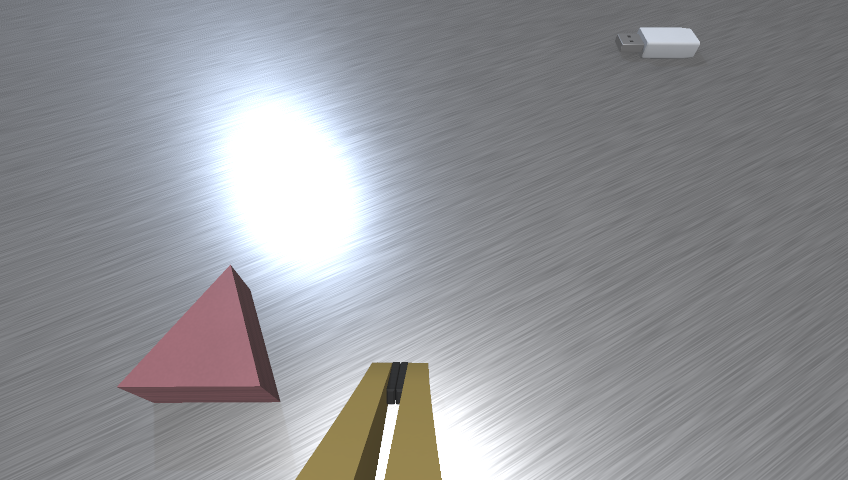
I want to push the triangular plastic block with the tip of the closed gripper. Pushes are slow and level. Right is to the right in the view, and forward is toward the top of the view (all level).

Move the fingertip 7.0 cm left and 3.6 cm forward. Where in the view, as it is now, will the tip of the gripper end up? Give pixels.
(206, 266)

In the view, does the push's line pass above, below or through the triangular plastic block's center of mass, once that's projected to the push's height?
Above it

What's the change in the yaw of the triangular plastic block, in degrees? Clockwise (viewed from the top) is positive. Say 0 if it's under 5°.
-18
